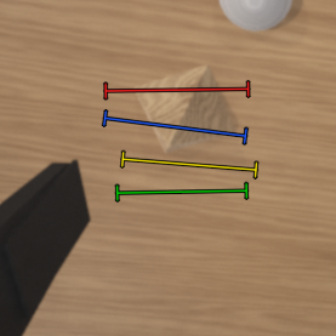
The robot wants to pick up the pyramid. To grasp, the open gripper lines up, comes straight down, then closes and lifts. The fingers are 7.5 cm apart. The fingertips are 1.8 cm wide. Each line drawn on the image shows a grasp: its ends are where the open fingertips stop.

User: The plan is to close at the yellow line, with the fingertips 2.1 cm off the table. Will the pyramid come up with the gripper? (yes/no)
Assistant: no
